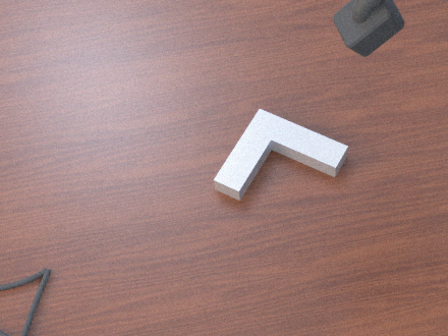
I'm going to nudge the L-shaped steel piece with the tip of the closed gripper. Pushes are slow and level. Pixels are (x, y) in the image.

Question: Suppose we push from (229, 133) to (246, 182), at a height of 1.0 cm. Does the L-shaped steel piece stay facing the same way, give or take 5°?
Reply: No
